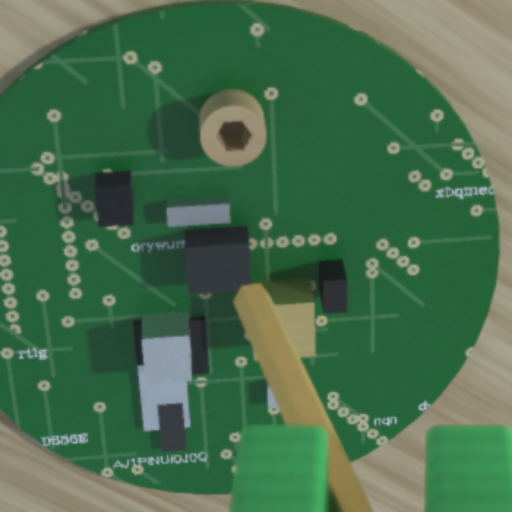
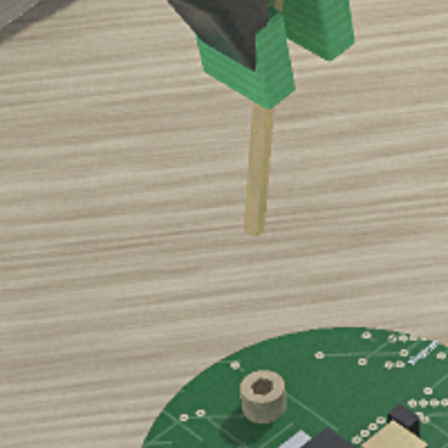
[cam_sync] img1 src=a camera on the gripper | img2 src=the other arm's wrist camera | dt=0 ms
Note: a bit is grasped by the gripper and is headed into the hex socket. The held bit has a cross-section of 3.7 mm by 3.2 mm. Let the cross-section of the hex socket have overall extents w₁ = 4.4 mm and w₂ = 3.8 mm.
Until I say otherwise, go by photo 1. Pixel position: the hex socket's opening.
(233, 136)

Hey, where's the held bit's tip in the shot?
(251, 297)

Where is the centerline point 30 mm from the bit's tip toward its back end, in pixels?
(335, 482)

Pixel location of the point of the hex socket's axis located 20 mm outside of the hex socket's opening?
(241, 210)

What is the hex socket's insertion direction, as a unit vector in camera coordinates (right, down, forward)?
[-0.14, -0.45, 0.88]

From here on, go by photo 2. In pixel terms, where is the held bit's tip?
(253, 231)

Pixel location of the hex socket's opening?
(262, 386)

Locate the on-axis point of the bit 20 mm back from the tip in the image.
(261, 130)

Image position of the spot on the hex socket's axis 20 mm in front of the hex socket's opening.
(257, 306)

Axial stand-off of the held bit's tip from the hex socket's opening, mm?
38.0 mm

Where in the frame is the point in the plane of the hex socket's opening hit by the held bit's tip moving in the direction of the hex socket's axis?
(264, 387)

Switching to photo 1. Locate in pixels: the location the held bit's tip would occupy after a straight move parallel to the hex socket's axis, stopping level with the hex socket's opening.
(233, 140)

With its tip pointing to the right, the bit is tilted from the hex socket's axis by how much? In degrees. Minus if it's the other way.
-9

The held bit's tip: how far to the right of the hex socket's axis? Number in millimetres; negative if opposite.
0.0

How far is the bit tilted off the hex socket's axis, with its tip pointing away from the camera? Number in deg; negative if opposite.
0

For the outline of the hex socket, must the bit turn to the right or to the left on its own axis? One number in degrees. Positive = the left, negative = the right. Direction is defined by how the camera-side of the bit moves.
0

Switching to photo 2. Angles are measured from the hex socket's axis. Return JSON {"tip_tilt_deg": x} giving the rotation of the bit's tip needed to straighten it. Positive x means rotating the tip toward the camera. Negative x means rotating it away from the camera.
{"tip_tilt_deg": -7}

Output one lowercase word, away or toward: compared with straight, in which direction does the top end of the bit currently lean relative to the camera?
away
